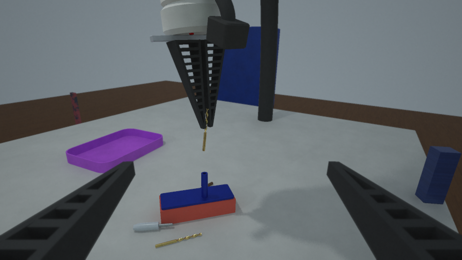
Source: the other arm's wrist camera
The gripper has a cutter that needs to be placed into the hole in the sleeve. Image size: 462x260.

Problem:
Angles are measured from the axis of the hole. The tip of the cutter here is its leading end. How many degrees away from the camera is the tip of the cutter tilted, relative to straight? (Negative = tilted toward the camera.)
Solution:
-5°

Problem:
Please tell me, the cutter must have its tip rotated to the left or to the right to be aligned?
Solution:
To the right.

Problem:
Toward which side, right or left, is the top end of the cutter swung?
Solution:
right
